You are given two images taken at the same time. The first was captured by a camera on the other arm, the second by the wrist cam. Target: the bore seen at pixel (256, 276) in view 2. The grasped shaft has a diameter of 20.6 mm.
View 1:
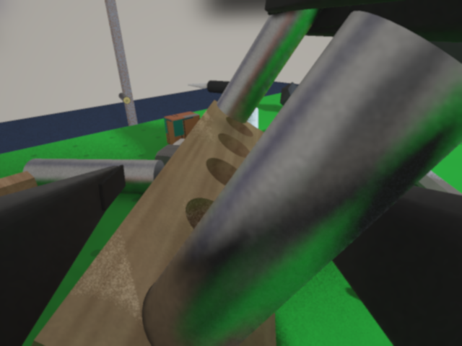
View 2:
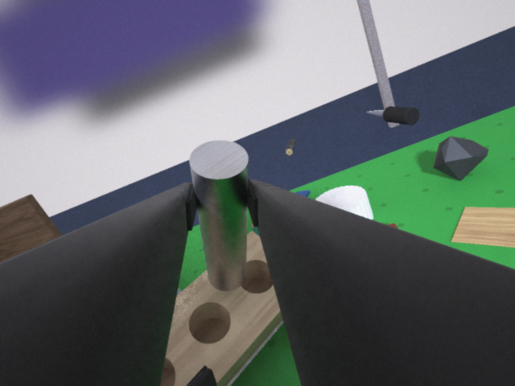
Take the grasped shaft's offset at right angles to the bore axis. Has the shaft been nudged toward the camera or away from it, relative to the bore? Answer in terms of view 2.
Toward it

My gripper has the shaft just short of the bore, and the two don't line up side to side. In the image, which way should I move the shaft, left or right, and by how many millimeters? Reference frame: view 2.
Right, 16.0 mm

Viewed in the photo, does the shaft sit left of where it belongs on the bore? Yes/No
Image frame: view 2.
Yes

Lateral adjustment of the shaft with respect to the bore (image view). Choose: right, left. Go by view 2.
Right
